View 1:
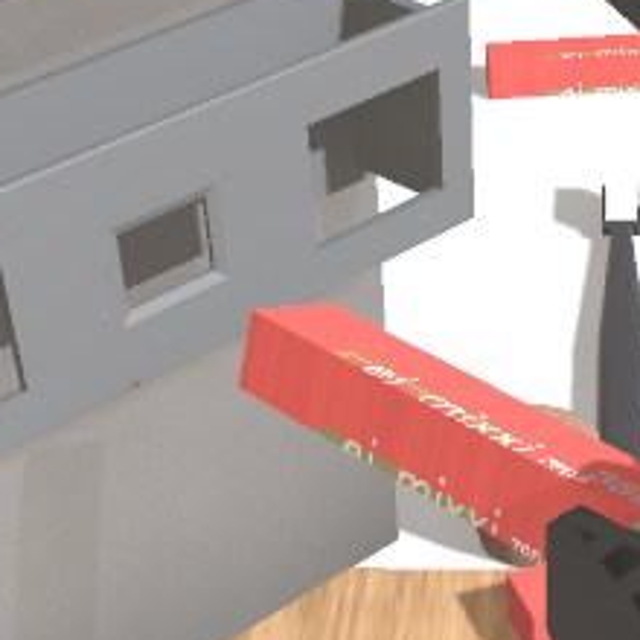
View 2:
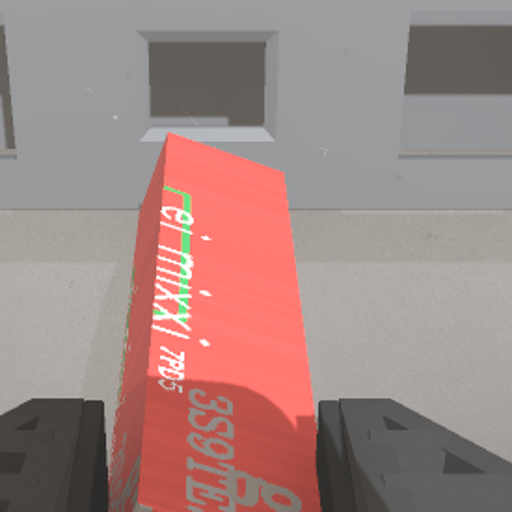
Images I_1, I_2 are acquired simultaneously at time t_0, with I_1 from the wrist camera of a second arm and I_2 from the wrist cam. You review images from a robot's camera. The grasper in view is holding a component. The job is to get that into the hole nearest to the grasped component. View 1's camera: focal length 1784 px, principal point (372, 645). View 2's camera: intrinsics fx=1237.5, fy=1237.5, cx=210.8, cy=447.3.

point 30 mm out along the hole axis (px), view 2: (206, 158)
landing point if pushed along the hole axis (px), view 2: (210, 124)
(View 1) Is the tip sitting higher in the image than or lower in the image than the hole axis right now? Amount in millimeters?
lower, 4 mm
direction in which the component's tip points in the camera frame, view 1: [-0.67, -0.45, 0.58]
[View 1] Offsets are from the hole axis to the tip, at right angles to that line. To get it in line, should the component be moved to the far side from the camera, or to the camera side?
To the camera side, 5 mm.
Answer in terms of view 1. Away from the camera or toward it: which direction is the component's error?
Away from the camera.
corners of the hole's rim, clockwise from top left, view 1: (120, 237), (209, 197), (218, 272), (132, 313)
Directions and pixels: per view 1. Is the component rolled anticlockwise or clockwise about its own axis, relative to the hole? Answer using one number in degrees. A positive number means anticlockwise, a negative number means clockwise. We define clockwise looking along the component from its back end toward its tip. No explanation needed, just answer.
-20
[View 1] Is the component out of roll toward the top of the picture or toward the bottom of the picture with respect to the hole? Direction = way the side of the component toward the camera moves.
up
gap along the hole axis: 27 mm
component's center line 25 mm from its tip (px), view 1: (394, 404)
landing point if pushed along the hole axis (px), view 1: (178, 286)
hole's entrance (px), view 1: (170, 255)
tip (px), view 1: (284, 344)
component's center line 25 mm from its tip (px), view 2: (210, 271)
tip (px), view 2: (210, 191)
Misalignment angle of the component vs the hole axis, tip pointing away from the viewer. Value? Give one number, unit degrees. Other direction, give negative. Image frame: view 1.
0
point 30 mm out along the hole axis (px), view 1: (290, 318)
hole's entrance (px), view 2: (207, 87)
